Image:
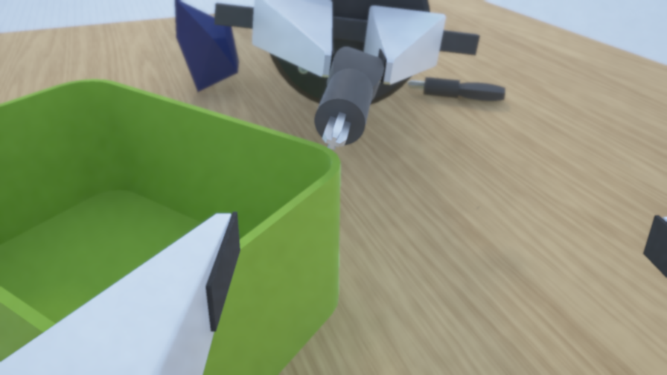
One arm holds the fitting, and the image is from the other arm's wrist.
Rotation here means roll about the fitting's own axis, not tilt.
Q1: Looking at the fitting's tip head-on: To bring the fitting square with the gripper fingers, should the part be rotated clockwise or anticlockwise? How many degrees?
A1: Anticlockwise, 10°

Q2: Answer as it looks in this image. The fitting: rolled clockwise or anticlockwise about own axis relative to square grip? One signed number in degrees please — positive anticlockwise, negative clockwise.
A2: -10
